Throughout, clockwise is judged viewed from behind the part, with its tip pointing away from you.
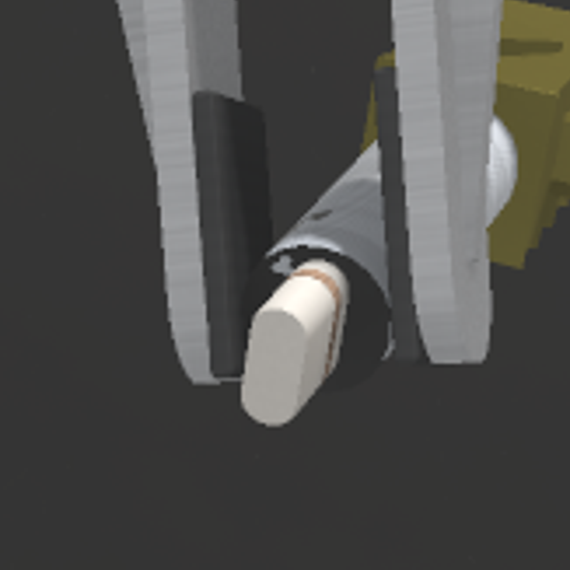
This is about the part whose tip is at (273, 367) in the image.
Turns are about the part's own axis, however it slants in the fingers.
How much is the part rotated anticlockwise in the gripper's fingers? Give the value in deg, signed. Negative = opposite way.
19
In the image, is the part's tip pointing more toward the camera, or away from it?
Toward
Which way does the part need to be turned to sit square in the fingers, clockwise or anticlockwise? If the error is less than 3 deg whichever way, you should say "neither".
Clockwise
